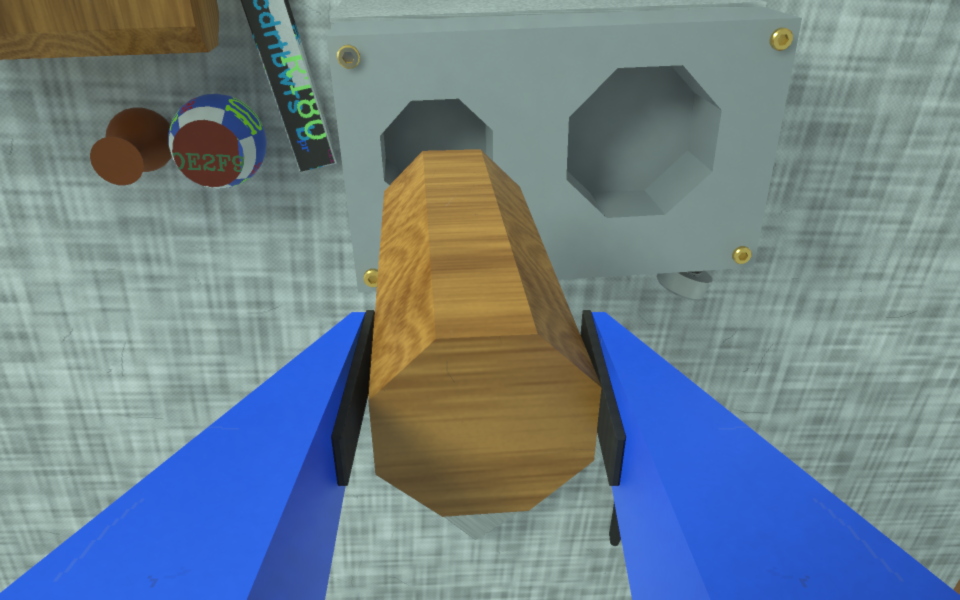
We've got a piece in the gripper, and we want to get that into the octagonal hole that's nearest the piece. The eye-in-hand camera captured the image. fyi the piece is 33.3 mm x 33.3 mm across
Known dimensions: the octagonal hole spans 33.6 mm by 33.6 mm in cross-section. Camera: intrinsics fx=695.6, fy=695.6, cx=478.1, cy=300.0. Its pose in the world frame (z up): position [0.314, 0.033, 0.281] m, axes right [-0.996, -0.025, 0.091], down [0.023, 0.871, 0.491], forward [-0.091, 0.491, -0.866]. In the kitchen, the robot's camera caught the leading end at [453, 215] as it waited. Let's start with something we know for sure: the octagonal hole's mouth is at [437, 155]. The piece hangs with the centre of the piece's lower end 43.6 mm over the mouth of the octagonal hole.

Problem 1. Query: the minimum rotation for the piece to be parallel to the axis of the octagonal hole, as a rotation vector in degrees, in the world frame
[0, 0, 0]

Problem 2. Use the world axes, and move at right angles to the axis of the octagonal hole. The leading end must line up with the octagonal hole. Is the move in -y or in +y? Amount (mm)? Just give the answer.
-y, 1 mm

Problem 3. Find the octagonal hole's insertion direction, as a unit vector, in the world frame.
[0.00, 0.00, -1.00]

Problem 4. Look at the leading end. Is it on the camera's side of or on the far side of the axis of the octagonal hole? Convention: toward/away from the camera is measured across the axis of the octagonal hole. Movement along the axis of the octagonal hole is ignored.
Far side

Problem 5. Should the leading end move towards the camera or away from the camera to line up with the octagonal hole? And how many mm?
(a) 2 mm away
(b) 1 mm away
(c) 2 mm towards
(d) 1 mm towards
c

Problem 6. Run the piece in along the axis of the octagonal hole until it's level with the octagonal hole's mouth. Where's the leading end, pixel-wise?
[444, 159]

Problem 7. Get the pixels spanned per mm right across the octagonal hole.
3.3

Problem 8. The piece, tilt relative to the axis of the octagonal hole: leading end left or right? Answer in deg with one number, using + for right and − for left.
0
